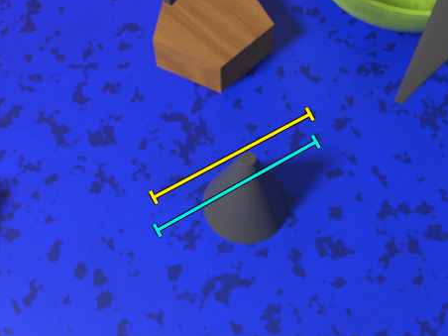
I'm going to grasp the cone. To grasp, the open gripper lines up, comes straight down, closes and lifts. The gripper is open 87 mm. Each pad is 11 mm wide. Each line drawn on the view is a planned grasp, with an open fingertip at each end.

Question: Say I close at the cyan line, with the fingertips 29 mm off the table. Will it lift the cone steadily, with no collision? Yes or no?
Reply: Yes
